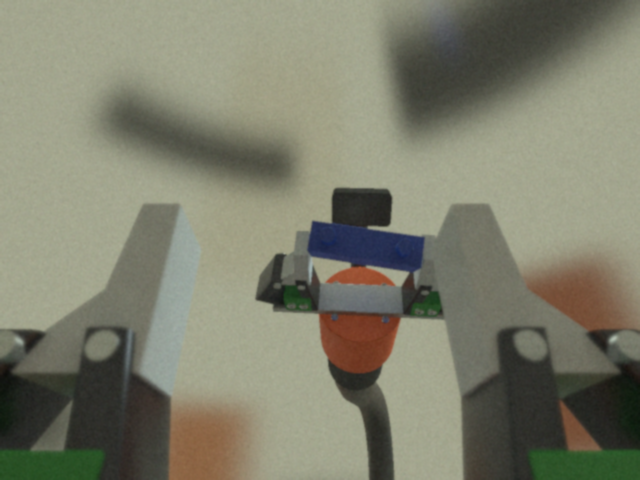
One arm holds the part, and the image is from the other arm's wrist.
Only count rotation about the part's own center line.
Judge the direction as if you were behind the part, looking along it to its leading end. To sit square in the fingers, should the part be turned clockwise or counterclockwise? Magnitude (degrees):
7° clockwise
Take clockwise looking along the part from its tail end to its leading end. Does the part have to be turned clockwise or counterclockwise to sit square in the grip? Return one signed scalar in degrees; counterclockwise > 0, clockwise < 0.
-7
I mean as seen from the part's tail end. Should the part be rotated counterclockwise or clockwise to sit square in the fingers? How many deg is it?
7° clockwise
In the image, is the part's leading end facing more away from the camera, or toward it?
toward
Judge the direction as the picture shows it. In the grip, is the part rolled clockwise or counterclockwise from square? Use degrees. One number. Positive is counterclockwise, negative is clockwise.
-7
